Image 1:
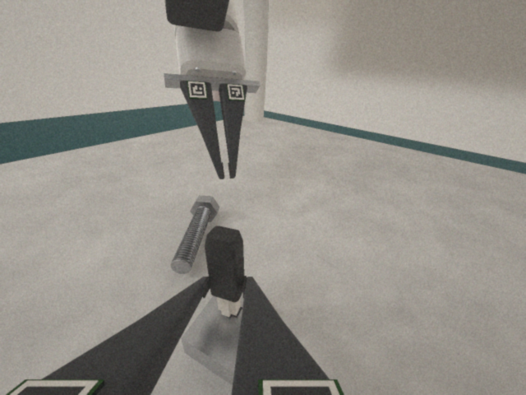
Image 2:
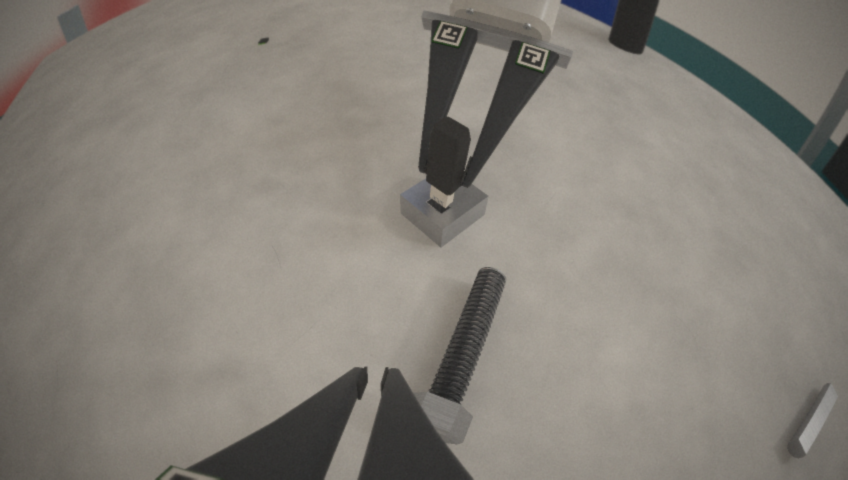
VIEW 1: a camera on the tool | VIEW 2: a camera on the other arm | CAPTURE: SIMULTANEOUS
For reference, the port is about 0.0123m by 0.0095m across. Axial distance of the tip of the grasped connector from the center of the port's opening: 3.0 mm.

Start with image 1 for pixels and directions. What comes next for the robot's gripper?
Tilt the grasped connector's rear end 3° right and 6° towards the camera, pivoting on its leading end. Twist it 7° clockwise, as seen from its rear end. Move the grasped connector 1 mm right and 2 mm away from the camera. Then push it straight in.
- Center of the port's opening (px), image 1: [231, 308]
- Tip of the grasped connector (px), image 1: [229, 308]
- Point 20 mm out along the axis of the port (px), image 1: [231, 287]
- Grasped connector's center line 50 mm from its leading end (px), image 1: [224, 241]
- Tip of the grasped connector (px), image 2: [441, 199]
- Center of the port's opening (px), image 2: [438, 204]
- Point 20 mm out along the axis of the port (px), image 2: [440, 179]
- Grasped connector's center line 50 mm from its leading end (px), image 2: [450, 134]
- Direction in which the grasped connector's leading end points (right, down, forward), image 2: [-0.05, 0.52, 0.85]
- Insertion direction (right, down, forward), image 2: [-0.02, 0.61, 0.79]
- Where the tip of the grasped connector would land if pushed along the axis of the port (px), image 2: [440, 203]
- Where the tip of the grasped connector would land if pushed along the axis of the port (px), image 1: [229, 310]

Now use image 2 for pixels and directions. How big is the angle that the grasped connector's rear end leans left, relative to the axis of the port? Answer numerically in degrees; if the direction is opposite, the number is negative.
-2
